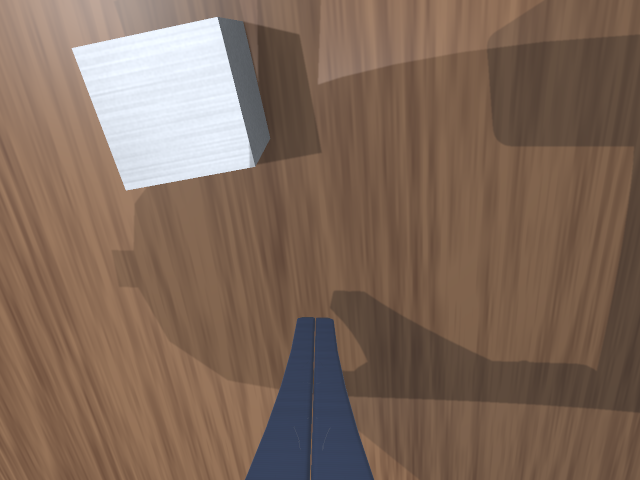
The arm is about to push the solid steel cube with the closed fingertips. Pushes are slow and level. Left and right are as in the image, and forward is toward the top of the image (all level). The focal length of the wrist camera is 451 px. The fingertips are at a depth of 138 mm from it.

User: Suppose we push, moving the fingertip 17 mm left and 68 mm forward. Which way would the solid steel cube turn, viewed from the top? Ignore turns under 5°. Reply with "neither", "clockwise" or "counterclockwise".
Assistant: counterclockwise

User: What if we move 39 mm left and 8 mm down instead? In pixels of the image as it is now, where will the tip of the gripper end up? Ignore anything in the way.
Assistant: (194, 309)

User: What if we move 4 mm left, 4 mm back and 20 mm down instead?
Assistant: (305, 301)

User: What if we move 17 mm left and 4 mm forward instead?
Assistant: (258, 312)

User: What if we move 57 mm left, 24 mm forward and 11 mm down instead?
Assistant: (129, 237)

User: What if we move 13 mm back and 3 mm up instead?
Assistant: (315, 365)
